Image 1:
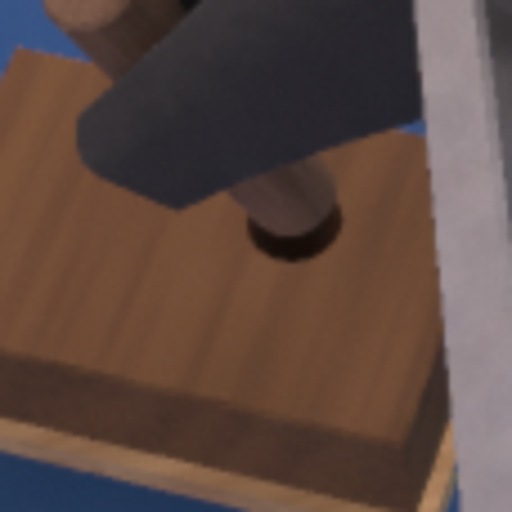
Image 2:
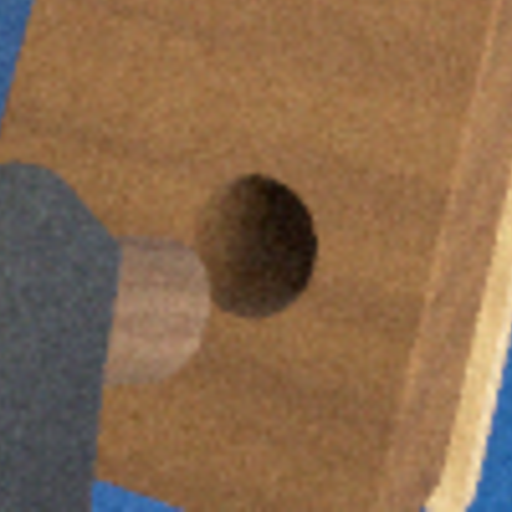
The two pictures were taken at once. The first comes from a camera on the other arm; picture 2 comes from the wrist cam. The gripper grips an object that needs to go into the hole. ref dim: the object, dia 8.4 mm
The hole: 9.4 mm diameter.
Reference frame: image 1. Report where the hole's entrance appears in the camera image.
(295, 221)
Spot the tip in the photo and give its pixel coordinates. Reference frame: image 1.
(296, 197)
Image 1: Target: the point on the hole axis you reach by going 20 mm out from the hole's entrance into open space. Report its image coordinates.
(265, 103)
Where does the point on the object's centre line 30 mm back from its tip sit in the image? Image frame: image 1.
(149, 45)
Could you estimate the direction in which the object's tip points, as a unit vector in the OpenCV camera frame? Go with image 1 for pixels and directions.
[0.26, 0.35, 0.90]
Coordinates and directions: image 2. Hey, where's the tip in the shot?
(156, 309)
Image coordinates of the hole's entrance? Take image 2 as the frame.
(253, 246)
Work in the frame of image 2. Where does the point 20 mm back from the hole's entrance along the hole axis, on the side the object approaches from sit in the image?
(115, 340)
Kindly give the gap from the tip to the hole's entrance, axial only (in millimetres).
8.8 mm
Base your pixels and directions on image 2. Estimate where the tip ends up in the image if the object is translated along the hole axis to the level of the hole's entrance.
(213, 270)
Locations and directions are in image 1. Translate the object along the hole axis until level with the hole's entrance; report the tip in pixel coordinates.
(308, 246)
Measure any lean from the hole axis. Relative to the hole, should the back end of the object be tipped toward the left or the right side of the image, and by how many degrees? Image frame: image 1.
Toward the right side, 17 degrees
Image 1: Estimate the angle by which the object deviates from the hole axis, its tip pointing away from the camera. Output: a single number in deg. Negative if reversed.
3
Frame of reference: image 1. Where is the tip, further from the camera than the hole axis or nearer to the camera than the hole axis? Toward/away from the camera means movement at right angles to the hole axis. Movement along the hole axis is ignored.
Nearer
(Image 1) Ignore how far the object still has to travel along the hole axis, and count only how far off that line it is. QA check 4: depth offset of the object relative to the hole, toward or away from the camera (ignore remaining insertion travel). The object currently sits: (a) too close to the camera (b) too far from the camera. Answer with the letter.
a
